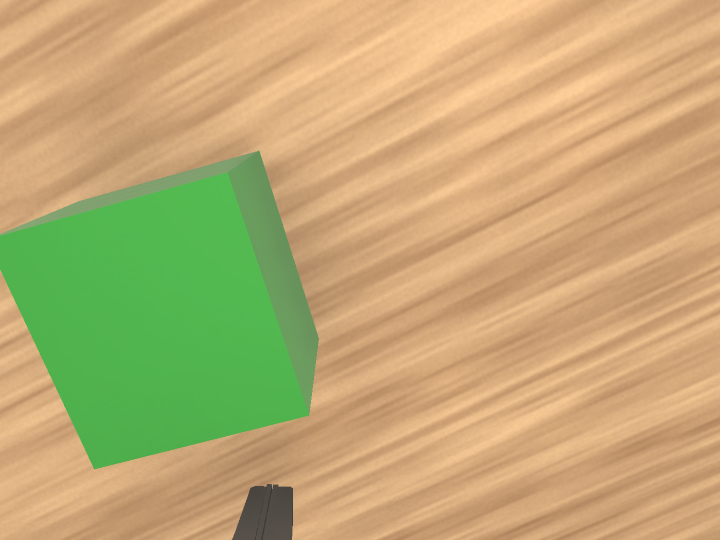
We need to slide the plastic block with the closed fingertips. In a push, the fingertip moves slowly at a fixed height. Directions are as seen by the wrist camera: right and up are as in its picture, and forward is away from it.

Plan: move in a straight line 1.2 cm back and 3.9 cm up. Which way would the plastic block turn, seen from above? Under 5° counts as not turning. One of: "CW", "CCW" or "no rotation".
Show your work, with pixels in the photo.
The push goes from (272, 497) to (263, 309).
In the photo, it goes mostly up.
The center of mass is at (183, 298). Projected to the push's height, it's at (190, 289).
The push's line passes right of the center of mass.
Pushing up, right of the center of mass, turns it counterclockwise.
Answer: CCW
